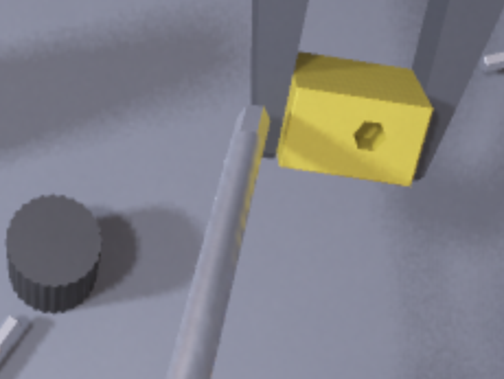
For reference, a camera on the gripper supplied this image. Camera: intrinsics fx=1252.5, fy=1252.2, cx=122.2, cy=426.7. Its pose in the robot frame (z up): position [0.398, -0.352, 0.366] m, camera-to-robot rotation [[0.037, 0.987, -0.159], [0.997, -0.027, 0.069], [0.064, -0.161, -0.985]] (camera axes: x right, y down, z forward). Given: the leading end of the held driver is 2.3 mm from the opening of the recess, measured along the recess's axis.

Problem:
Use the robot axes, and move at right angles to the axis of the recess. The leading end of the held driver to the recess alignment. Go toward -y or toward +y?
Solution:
+y
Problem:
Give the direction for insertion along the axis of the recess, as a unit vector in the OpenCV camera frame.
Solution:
[0.03, -0.54, 0.84]
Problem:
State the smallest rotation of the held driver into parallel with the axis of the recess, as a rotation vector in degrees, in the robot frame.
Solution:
[-7, -8, 5]
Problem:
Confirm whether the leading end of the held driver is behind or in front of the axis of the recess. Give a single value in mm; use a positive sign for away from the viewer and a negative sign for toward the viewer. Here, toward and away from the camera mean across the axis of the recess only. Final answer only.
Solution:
-10.1
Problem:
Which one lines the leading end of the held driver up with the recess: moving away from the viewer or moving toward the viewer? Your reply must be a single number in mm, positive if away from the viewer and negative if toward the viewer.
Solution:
10.1
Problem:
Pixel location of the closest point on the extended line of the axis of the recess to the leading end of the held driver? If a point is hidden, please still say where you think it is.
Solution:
(371, 141)
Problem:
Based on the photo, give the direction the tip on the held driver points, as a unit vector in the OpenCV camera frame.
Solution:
[0.19, -0.64, 0.75]
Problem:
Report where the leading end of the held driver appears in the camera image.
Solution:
(254, 117)
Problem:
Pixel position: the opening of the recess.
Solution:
(369, 136)
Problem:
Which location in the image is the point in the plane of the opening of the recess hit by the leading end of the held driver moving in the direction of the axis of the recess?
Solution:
(253, 113)
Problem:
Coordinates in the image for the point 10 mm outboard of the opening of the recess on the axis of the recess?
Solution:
(377, 157)
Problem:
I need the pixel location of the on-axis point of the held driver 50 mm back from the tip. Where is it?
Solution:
(212, 283)
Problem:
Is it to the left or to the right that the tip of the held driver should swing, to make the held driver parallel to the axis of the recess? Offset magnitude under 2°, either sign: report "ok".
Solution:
left
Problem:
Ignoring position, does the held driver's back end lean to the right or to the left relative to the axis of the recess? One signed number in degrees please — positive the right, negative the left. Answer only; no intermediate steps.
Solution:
-11
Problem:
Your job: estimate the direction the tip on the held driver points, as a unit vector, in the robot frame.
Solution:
[-0.74, 0.26, -0.62]
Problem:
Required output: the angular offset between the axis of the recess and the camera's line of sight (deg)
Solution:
21°
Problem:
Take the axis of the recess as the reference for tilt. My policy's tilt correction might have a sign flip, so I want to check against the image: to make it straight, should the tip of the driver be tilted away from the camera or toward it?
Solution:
The tip should be tilted away from the camera.
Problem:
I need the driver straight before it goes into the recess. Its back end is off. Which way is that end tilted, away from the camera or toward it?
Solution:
Away from the camera.
